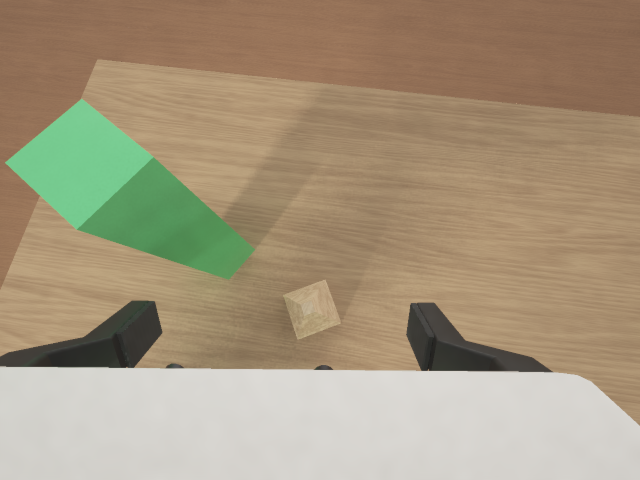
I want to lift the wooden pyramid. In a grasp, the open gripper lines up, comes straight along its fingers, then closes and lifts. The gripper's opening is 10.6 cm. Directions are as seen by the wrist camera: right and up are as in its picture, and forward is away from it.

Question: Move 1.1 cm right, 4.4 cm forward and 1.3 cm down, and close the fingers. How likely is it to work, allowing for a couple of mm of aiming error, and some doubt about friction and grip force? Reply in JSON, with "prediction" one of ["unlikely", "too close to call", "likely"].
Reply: {"prediction": "likely"}

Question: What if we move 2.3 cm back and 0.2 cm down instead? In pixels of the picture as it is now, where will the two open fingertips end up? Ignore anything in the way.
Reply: (119, 342) and (430, 345)

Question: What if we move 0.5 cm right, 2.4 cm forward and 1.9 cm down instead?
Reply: (196, 340) and (402, 342)
